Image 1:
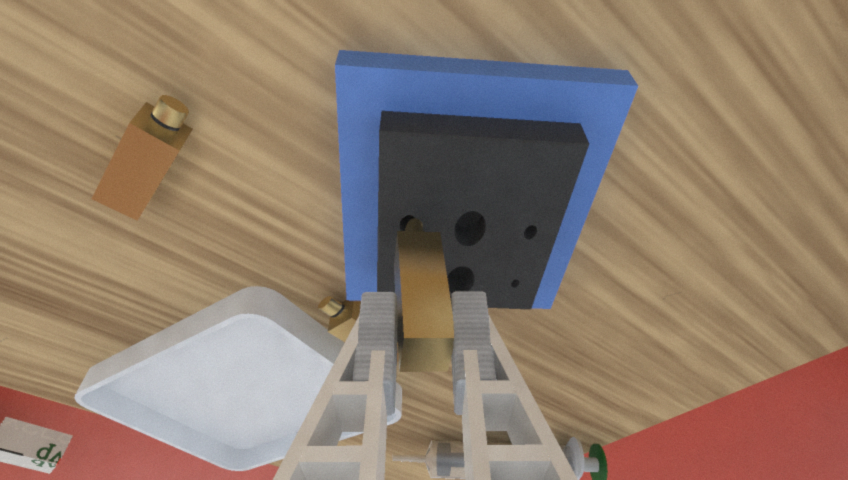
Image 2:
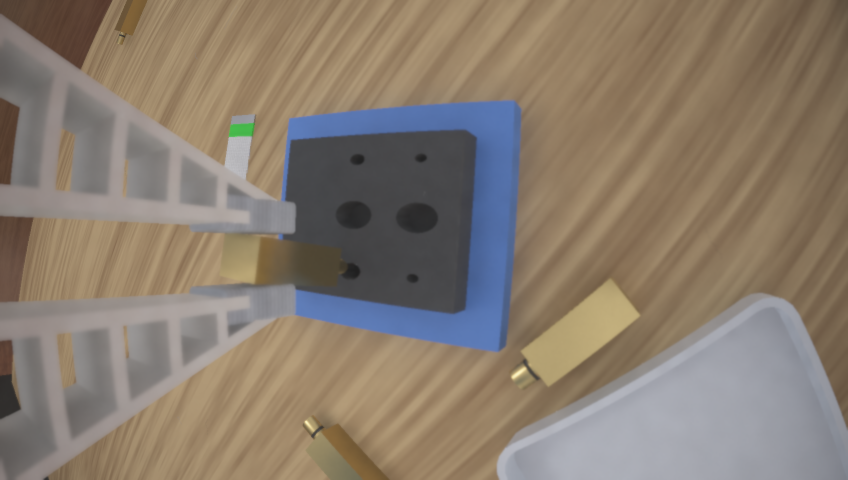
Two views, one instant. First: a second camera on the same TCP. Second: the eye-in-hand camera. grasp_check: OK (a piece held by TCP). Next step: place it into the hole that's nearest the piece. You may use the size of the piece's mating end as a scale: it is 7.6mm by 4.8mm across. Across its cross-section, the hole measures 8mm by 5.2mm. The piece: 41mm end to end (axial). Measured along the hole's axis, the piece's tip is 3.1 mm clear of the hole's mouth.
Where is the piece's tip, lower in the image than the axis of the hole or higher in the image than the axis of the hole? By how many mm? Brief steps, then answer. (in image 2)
Tip at (338, 265), hole at (349, 270)
Gap along the axis ≈ 3.1 mm
Pushed straight in, it lands at (344, 265)
Its miss has a component of 5.5 px up in the image
Scale that way ≈ 3.2 px/mm
Offset = 5.5 / 3.2 = 1.7 mm
=> higher, 1.7 mm
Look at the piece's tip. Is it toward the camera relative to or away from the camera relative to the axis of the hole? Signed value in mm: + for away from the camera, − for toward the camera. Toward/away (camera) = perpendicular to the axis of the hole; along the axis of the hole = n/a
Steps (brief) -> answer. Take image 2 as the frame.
Image 2: tip at (338, 265), hole at (349, 270)
Image 1: tip at (414, 227), hole at (408, 226)
Let g be the gap along the axis, d the offset away from image 2's camera, and s the offset downward in image 2
s ≈ -1.7 mm
In image 2 it looks 3.3 mm out along the axis: 0.57 g + 0.82 d + 0.01 s = 3.3
In image 1 it looks 0.5 mm out along the axis: 0.67 g - 0.74 d + 0.08 s = 0.5
Solving: g = 3.1 mm, d = 1.9 mm
=> 1.9
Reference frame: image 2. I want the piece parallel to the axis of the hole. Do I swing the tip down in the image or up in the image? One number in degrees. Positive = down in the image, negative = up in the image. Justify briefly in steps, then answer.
Tip at (338, 265)
30 mm back along its center line: (270, 259)
If it were straight, that would be at (269, 268)
The difference has a component of 8.9 px up in the image
At about 3.92 px/mm, that's 8.9 / 3.92 = 2.3 mm
Its back end leans asin(2.3 / 30) = 4° that way, so its tip points down in the image
=> -4
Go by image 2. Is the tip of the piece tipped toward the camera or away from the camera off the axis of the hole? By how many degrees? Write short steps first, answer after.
If it were straight, the piece would be seen about 36° from end-on
It's seen about 36° from end-on
Its back end leans 36 - 36 = 0°
=> 0 degrees
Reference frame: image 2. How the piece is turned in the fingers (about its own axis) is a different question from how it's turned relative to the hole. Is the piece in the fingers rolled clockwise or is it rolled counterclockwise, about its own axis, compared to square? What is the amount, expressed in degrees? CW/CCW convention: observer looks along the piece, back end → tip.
clockwise, 7 degrees
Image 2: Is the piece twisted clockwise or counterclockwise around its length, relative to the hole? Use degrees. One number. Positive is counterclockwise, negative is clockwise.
-2
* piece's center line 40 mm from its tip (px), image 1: (426, 351)
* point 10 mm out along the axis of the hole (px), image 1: (408, 250)
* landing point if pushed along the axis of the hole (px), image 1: (414, 220)
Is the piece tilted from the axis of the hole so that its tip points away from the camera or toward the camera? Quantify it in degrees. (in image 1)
0 degrees
